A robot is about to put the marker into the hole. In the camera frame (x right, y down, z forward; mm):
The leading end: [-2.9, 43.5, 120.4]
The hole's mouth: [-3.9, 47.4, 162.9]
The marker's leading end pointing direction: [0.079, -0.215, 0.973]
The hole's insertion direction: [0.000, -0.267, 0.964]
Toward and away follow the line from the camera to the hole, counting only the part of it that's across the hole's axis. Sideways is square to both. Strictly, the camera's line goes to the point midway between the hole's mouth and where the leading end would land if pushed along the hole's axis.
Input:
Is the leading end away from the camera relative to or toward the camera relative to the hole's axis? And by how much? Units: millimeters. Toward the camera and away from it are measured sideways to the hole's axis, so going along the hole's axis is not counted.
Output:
15.1 mm toward
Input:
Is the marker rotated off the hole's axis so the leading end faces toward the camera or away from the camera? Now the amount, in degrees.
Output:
3° away
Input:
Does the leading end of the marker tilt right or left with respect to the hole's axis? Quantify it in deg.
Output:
5° right
